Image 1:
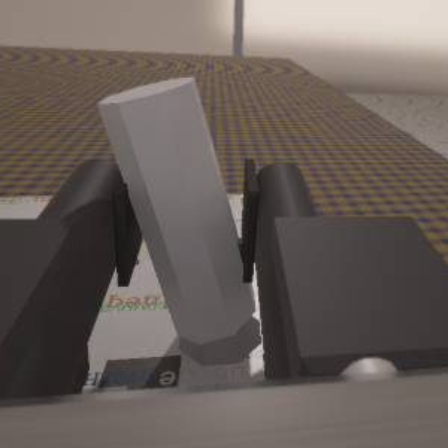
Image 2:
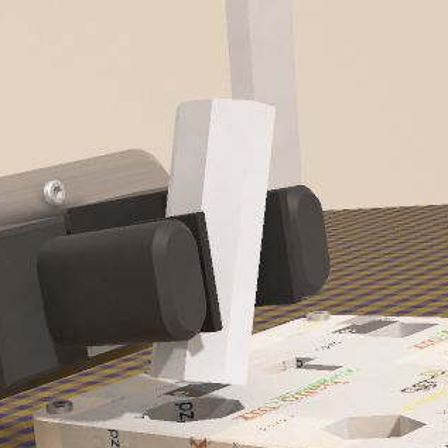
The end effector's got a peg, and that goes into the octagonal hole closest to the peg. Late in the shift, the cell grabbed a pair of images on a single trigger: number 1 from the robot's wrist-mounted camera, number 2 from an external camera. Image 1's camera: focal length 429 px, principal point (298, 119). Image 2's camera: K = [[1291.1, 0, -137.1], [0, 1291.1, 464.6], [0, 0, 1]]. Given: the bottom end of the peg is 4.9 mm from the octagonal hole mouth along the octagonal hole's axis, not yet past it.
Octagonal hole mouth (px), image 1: (220, 333)
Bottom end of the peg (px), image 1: (217, 311)
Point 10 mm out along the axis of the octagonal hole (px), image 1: (221, 290)
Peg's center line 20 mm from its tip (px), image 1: (189, 223)
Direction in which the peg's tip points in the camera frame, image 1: [0.21, 0.94, 0.26]
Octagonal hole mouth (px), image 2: (194, 409)
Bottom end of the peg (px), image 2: (197, 380)
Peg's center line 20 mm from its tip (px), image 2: (209, 263)
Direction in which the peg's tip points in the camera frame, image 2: [-0.08, 0.99, 0.10]
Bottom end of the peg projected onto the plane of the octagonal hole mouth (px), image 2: (199, 408)
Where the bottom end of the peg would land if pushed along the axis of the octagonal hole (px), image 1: (216, 332)
